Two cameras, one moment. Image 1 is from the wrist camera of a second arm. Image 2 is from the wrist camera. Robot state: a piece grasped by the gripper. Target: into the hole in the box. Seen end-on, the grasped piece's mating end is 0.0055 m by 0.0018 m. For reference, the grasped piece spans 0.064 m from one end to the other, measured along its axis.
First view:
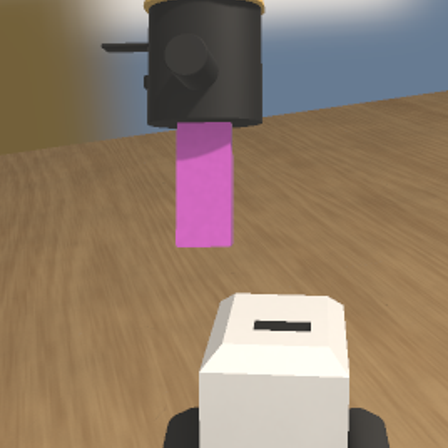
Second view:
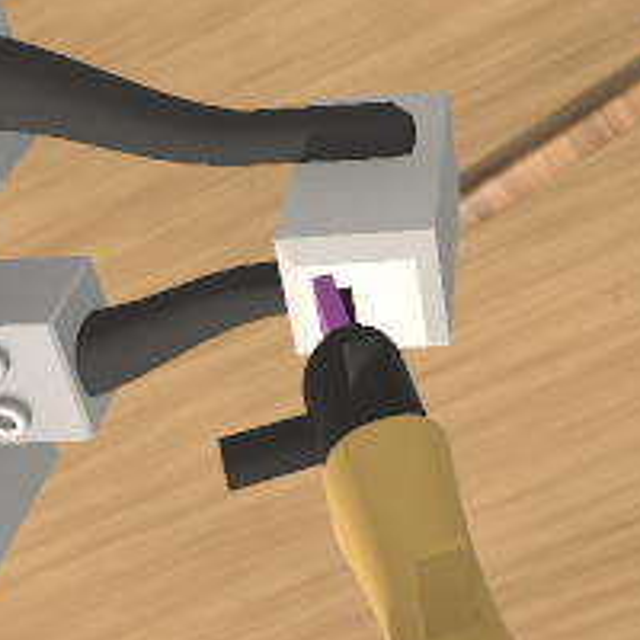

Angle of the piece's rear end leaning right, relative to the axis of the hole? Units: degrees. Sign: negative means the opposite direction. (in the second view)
17
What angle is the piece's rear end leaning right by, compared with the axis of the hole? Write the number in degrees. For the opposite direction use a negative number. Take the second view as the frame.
17
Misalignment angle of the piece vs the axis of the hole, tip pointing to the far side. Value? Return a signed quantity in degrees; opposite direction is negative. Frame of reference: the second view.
8
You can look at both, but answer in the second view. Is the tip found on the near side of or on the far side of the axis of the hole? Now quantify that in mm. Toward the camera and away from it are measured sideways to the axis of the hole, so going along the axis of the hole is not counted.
Near side, 7.6 mm
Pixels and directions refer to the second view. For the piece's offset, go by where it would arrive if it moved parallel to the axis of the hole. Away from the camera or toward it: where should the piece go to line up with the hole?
Away from it
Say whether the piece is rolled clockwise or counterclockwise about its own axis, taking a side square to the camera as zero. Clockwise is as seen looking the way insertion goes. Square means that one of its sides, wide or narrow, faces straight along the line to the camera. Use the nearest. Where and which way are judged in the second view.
Clockwise
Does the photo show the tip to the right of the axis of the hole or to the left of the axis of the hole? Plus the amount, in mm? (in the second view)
Left, 1.9 mm
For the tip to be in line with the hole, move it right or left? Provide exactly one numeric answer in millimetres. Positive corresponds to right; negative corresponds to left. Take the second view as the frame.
1.9
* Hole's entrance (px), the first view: [282, 326]
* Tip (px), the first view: [204, 246]
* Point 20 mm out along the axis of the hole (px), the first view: [285, 130]
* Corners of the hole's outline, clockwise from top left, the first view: [254, 320], [311, 322], [311, 331], [253, 330]
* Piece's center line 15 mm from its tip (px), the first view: [205, 98]
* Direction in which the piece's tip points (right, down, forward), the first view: [0.02, 0.99, -0.17]
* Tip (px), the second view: [325, 299]
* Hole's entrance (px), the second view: [344, 311]
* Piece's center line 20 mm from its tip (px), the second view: [377, 448]
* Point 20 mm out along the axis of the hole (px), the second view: [316, 470]
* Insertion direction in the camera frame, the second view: [-0.02, -0.48, 0.87]
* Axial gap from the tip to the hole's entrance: 8.0 mm
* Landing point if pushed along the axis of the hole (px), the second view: [336, 244]
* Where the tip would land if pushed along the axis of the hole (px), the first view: [205, 322]
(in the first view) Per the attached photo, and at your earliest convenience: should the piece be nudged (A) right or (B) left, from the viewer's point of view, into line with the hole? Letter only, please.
A
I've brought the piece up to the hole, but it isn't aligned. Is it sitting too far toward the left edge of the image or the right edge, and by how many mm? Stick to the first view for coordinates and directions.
The left edge, 7.8 mm
